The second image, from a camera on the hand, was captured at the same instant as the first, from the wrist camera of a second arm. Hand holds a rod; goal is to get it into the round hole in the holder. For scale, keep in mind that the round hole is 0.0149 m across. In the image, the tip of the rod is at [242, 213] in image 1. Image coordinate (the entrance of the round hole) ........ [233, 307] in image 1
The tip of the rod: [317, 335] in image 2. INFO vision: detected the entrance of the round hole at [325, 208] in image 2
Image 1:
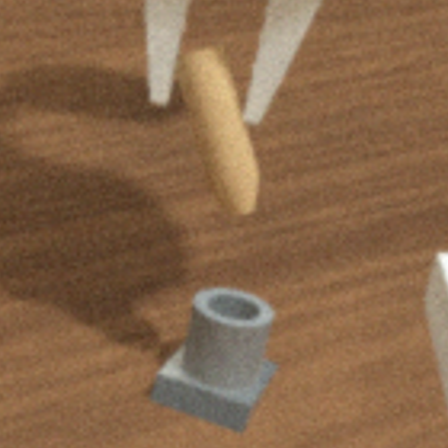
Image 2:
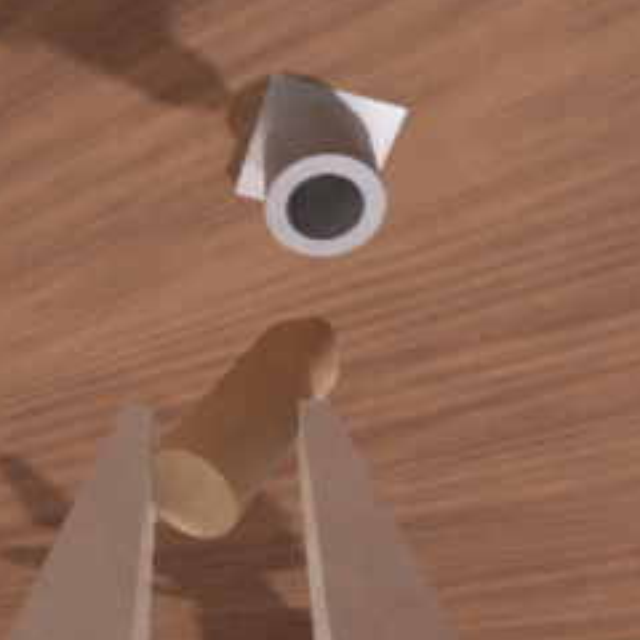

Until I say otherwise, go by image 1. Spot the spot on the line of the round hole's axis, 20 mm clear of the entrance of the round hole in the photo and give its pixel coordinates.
[248, 241]
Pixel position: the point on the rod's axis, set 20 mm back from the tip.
[221, 139]
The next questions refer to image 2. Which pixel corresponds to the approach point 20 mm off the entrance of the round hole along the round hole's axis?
[334, 275]
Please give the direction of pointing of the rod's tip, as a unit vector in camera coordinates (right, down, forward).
[0.42, -0.49, 0.76]
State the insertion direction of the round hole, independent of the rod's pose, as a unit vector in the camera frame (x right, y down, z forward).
[-0.03, -0.71, 0.70]
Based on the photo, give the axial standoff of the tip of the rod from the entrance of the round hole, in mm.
29.4
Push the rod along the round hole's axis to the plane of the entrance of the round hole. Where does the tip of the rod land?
[306, 230]
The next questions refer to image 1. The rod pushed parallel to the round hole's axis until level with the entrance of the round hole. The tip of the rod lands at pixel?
[220, 312]
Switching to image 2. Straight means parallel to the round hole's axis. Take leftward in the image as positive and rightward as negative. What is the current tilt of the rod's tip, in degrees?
-24.3°
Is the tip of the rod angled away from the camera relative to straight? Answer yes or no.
yes
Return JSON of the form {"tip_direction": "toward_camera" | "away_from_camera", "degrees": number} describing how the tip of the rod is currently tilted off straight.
{"tip_direction": "away_from_camera", "degrees": 16.7}
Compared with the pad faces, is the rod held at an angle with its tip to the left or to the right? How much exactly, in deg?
27.8 deg right
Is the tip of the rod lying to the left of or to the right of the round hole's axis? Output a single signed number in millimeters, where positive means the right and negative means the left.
-4.1
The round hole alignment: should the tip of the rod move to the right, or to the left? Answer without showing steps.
right
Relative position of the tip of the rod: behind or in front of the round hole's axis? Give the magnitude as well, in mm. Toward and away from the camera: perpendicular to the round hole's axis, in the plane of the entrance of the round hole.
4.4 mm behind
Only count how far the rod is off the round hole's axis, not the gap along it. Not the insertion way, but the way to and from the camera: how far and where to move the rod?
4.4 mm closer to the camera
